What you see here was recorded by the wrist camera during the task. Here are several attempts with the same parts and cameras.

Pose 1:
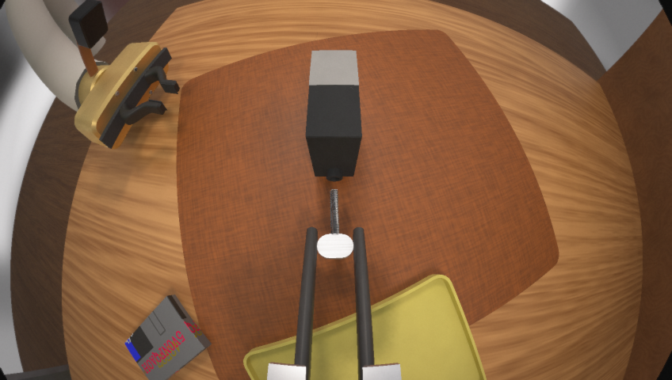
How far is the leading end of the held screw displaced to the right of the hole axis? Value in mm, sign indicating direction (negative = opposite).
0
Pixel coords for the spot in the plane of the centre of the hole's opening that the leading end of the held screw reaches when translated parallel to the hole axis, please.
(334, 178)
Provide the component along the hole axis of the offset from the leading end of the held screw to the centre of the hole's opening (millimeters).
10

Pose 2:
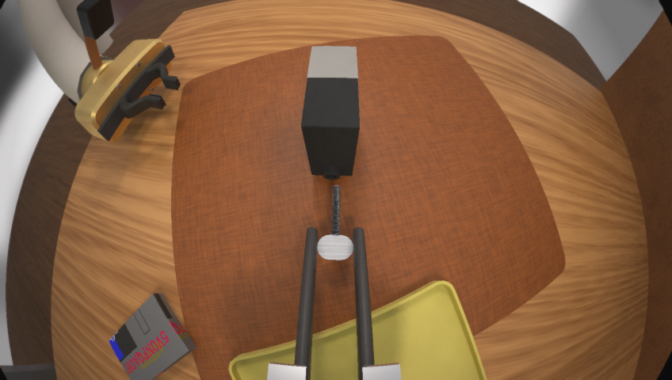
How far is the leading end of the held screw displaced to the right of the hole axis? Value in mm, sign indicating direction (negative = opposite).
4
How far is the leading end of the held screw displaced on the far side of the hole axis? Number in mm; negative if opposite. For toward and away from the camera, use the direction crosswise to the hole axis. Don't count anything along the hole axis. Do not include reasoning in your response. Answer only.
-2
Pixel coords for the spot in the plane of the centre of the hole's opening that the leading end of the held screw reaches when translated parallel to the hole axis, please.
(337, 176)
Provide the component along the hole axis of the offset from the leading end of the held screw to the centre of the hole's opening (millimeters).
8

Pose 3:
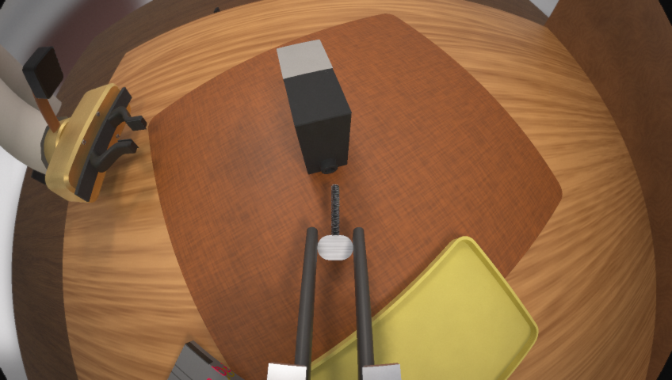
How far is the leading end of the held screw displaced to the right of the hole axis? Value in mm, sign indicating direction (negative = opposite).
1
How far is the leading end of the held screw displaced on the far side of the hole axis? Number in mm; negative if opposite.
-1
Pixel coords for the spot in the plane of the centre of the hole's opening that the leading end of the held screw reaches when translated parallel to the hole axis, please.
(330, 169)
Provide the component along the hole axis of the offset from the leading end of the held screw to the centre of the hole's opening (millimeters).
13

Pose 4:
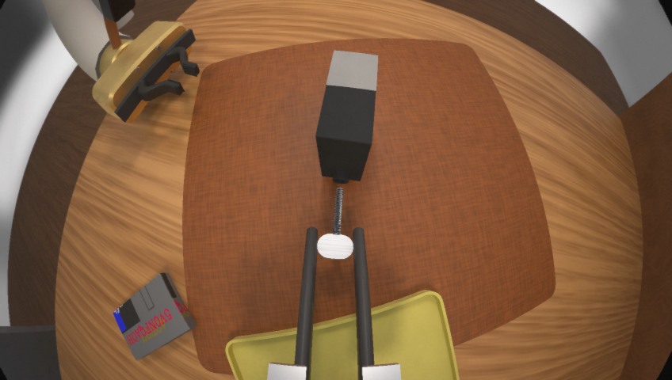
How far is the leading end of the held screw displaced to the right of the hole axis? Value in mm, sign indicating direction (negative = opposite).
1
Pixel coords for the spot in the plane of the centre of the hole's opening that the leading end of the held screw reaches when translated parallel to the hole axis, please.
(341, 179)
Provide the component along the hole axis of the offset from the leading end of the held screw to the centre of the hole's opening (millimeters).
8

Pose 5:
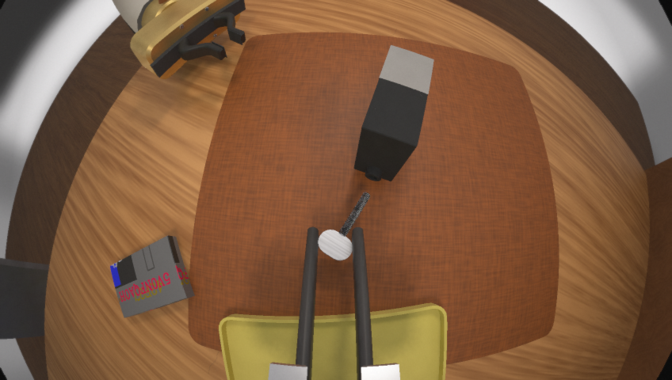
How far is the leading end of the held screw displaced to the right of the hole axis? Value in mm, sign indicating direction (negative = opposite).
0
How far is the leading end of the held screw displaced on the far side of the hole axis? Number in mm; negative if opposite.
-1
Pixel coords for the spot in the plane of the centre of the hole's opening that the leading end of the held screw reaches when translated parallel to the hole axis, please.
(372, 177)
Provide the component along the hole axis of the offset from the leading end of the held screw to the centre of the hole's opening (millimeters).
13

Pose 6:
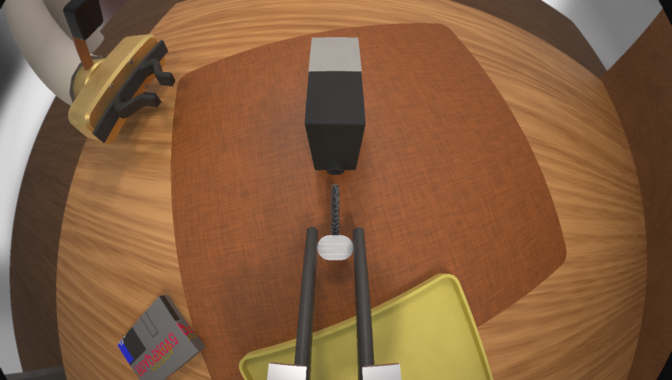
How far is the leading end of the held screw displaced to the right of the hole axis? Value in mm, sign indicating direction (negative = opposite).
0
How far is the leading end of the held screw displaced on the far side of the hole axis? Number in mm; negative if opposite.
0
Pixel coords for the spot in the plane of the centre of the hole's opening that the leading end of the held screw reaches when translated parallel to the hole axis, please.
(335, 172)
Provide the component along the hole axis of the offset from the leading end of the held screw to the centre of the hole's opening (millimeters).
10

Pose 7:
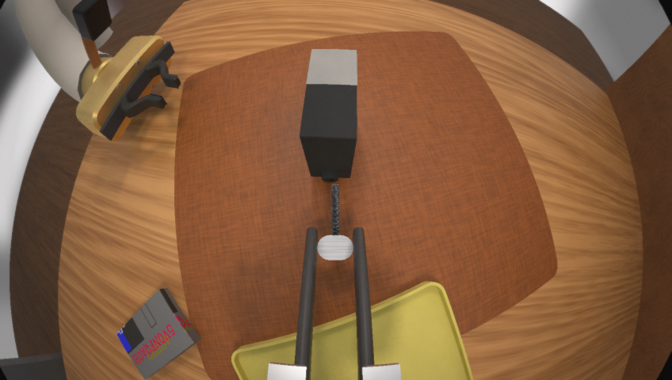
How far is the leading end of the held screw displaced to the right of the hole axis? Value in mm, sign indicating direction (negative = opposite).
4
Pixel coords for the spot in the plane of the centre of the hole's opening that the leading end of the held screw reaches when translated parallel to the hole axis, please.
(335, 176)
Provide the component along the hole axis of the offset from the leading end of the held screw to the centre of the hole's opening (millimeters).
7

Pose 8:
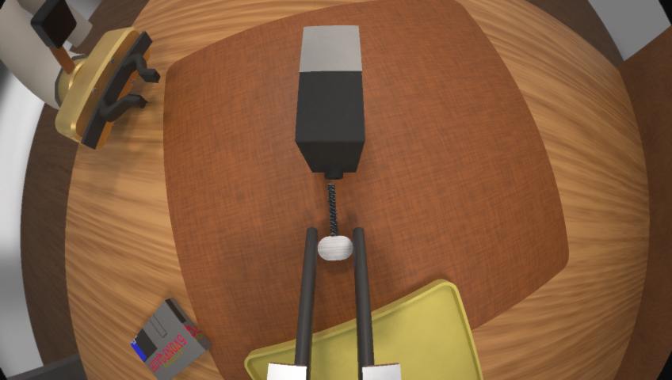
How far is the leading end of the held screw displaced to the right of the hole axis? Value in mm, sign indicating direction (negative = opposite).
-2
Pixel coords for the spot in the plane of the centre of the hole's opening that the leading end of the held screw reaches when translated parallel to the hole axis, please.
(331, 178)
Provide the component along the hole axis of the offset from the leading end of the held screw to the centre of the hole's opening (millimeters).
3
